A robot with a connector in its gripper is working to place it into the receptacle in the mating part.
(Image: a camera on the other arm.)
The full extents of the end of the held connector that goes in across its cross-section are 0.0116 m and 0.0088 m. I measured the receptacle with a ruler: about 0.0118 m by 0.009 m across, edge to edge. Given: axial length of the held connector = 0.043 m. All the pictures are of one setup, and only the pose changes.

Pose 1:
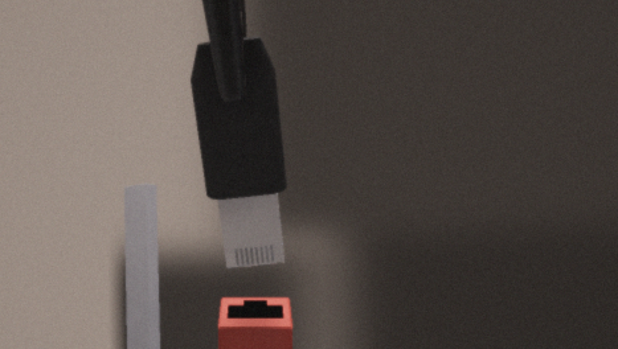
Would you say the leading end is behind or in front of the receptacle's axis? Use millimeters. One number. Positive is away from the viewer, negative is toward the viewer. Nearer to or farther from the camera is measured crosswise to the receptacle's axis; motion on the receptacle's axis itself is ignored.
-1.4
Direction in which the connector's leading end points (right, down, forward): [0.11, 0.94, 0.31]

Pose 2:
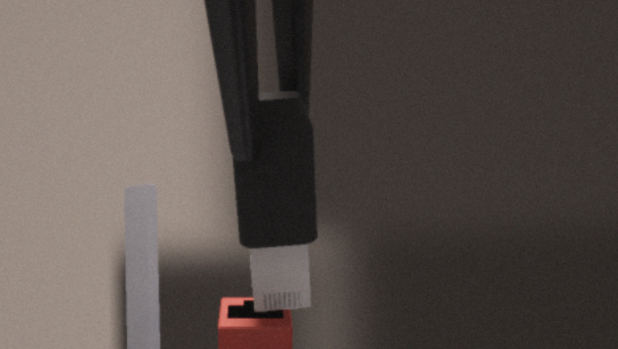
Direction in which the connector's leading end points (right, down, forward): [0.07, 0.94, 0.34]

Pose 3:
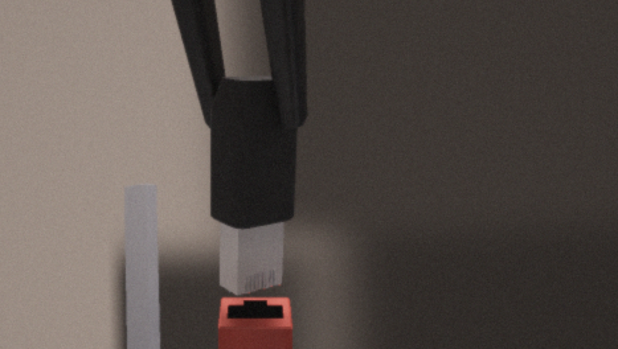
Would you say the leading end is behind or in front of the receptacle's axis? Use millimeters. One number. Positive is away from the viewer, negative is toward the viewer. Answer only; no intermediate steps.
3.1
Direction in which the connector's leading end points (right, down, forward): [-0.02, 0.95, 0.30]

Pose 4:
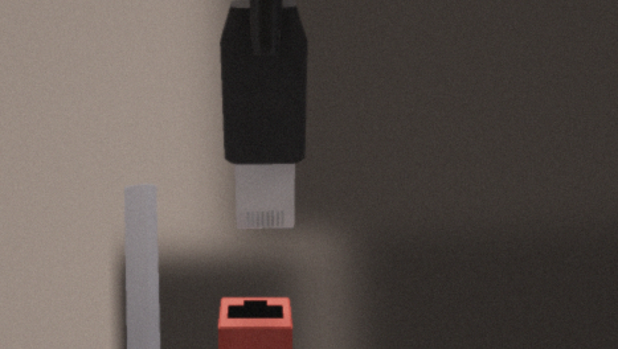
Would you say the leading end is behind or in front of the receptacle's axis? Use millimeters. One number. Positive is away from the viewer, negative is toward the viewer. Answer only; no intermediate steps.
3.2
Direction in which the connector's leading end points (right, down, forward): [0.01, 0.89, 0.46]

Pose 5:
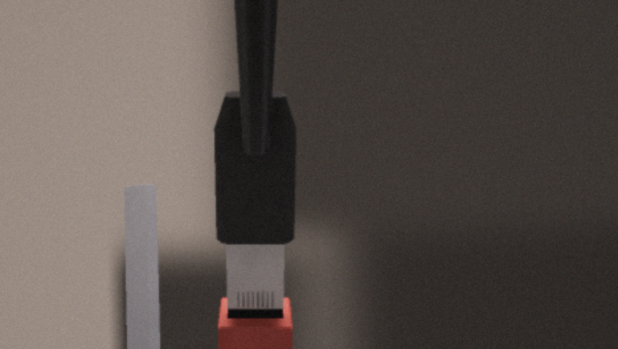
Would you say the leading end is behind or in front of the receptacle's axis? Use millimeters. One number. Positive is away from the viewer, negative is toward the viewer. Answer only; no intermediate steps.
0.0
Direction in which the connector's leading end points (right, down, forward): [0.00, 0.95, 0.32]

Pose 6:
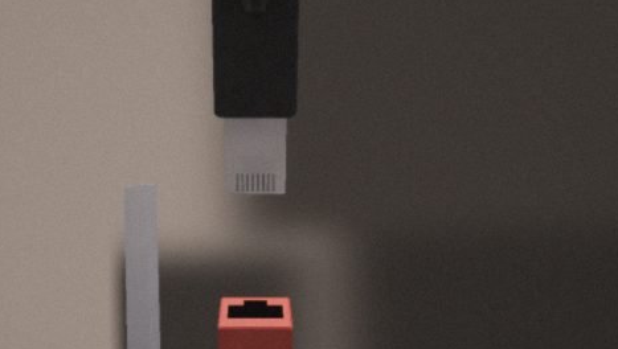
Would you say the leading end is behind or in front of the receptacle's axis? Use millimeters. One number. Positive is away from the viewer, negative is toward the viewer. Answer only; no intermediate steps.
0.0
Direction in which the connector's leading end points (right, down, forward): [0.00, 0.95, 0.32]

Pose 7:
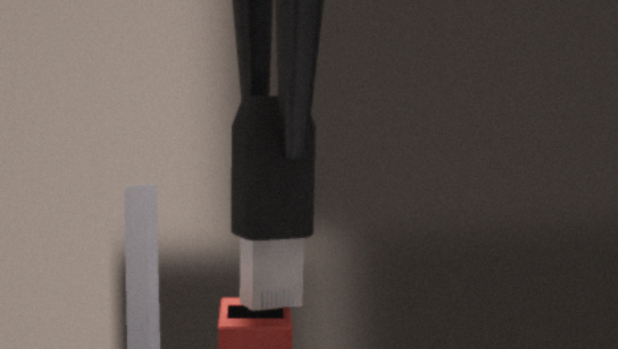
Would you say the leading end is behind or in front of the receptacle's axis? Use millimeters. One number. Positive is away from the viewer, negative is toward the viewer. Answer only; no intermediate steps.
1.0
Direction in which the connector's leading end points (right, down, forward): [-0.01, 0.99, 0.15]
